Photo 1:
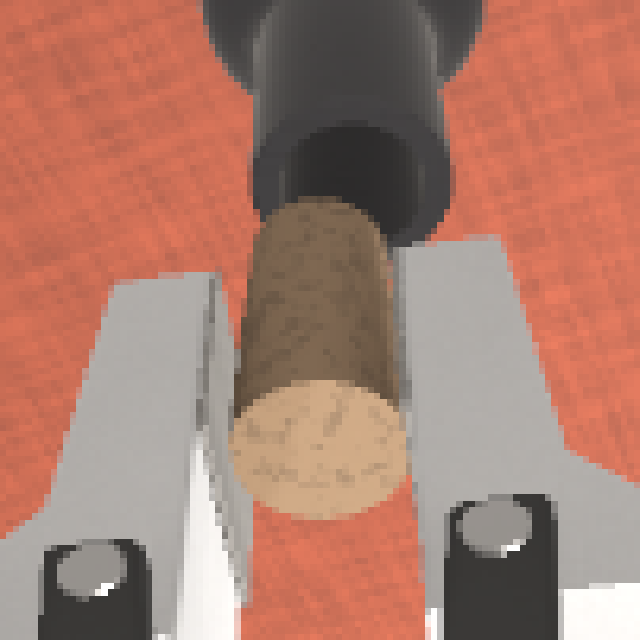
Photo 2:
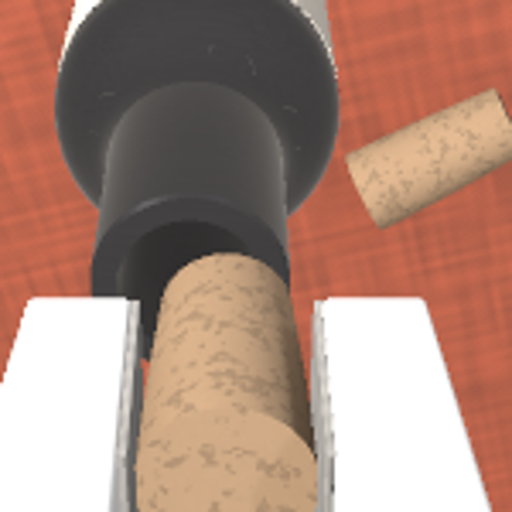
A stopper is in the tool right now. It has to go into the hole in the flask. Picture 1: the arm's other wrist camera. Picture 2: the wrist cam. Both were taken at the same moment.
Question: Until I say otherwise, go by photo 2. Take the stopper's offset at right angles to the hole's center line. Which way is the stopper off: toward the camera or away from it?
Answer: Toward the camera, 1.8 mm.

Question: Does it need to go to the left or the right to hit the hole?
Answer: left
